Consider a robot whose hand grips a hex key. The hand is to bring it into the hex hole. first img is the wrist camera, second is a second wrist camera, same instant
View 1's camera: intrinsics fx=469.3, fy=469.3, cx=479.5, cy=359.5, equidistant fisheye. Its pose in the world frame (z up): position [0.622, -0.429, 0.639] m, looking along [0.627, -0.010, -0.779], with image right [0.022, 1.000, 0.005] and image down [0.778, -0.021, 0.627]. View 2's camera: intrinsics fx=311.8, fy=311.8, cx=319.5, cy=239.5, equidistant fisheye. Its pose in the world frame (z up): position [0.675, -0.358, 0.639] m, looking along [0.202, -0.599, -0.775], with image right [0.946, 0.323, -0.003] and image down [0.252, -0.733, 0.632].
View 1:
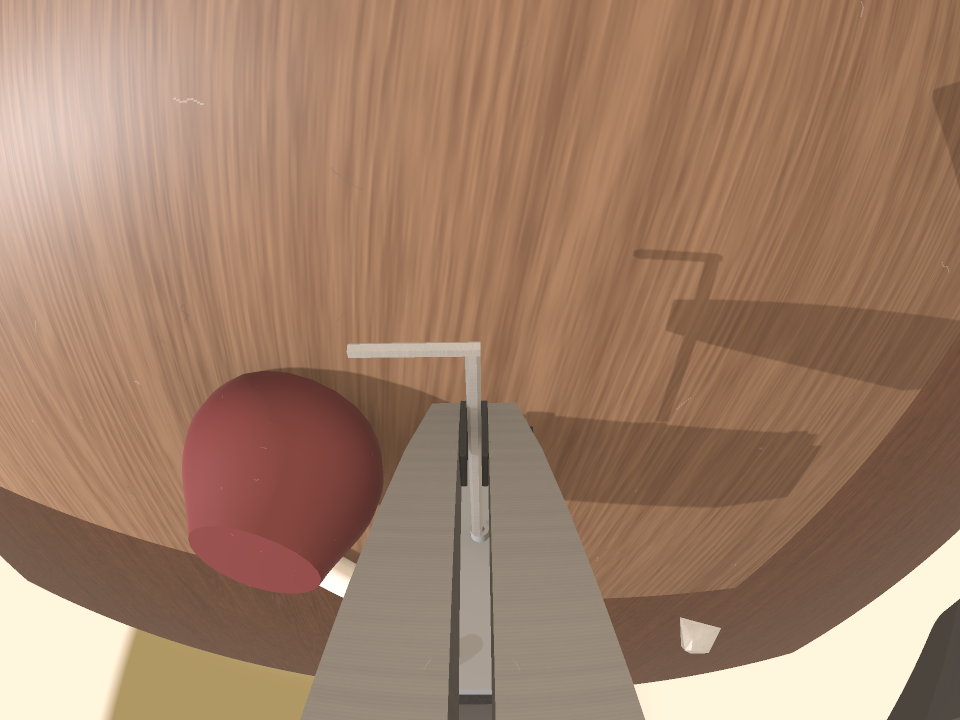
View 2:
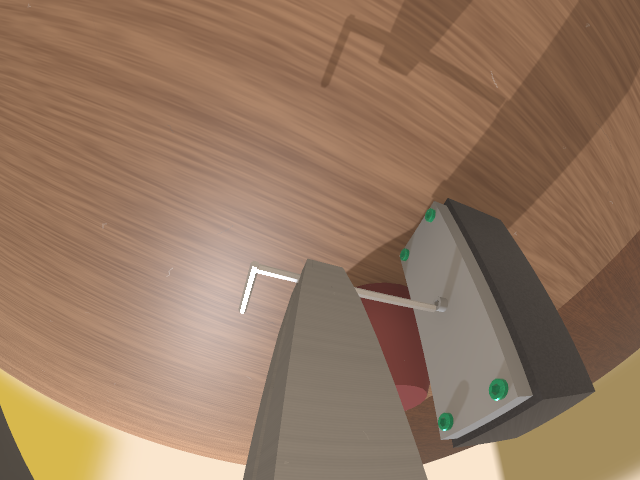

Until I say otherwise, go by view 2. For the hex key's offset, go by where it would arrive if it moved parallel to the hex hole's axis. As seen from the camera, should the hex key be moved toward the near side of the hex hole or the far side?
far
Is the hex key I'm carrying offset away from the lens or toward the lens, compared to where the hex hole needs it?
It's offset toward the lens.
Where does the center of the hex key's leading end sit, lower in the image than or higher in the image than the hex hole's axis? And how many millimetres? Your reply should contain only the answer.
2.1 mm lower
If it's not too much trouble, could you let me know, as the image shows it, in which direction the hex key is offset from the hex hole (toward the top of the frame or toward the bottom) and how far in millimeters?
Toward the bottom of the frame, 2.1 mm
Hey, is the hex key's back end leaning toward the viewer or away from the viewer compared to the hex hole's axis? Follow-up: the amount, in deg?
1° toward
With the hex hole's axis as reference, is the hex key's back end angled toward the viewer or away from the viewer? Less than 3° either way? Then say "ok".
ok
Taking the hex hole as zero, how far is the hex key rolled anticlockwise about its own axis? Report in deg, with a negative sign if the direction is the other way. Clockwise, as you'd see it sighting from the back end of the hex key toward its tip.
0
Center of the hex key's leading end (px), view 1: [477, 532]
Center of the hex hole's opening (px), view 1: [479, 528]
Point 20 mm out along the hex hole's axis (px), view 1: [478, 492]
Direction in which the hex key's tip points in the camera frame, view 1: [0.01, 0.77, 0.63]
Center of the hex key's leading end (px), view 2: [434, 308]
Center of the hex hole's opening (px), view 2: [436, 303]
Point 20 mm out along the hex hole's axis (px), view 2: [394, 294]
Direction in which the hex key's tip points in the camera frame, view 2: [0.94, 0.26, 0.22]
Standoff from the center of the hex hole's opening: 1.3 mm
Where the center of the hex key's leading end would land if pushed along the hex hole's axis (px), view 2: [436, 309]
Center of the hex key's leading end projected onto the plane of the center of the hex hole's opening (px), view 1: [477, 534]
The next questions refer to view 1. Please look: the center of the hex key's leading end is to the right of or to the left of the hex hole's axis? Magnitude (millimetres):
0.8 mm left
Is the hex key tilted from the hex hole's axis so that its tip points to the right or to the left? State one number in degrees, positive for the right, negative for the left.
-1
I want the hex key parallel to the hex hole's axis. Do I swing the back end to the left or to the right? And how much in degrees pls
1° left
